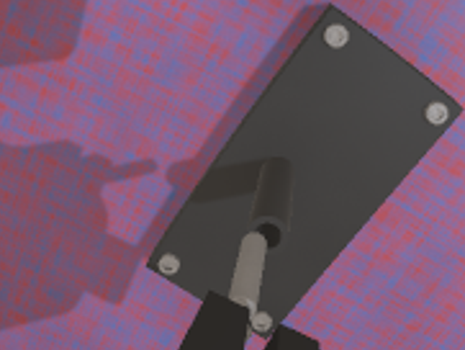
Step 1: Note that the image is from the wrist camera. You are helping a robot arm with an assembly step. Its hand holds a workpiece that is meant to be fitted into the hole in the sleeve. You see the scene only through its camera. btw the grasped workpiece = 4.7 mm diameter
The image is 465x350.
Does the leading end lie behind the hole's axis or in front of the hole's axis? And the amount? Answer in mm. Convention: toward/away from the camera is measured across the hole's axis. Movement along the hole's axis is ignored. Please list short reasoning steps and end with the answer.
Leading end at x=254, y=242, hole at x=267, y=235
Gap along the axis ≈ 14.0 mm
Pushed straight in, it lands at x=260, y=214
Its miss has a component of 19.4 px toward the viewer
Scale that way ≈ 4.37 px/mm
Offset = 19.4 / 4.37 = 4.4 mm
So: 4.4 mm in front
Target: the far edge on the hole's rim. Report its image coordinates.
x=265, y=248
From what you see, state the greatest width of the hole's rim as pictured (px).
28
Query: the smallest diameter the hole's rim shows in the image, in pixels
25
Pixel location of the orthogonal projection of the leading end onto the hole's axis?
x=262, y=265
